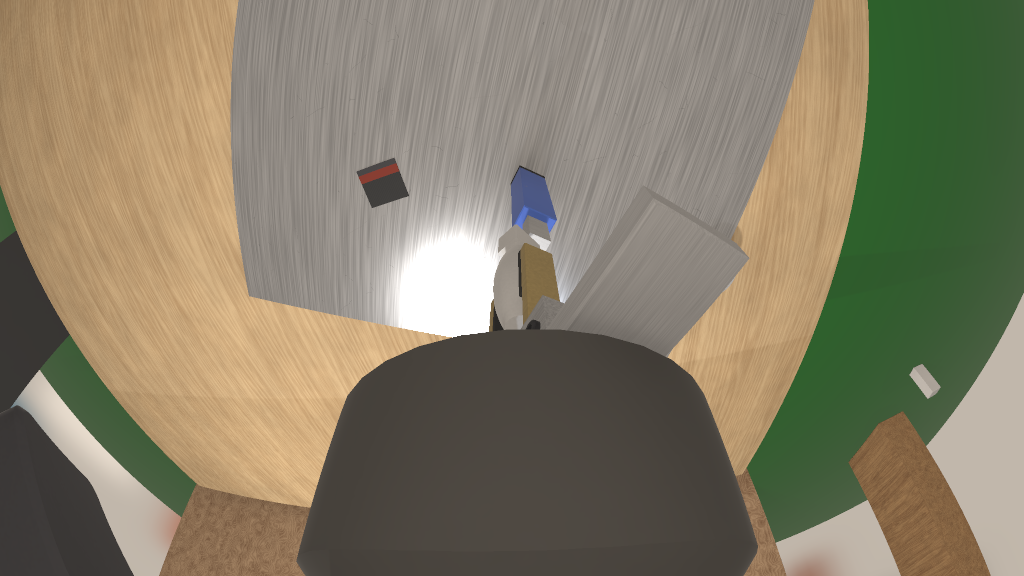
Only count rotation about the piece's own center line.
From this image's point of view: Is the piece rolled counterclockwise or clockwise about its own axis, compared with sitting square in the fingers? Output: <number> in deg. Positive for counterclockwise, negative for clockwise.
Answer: -20
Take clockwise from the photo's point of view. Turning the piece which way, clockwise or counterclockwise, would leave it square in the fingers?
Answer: Counterclockwise
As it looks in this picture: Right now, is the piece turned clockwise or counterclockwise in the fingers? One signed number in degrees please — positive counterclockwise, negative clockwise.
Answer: -20
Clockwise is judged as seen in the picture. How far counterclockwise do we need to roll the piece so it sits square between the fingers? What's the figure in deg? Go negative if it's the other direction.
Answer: 20
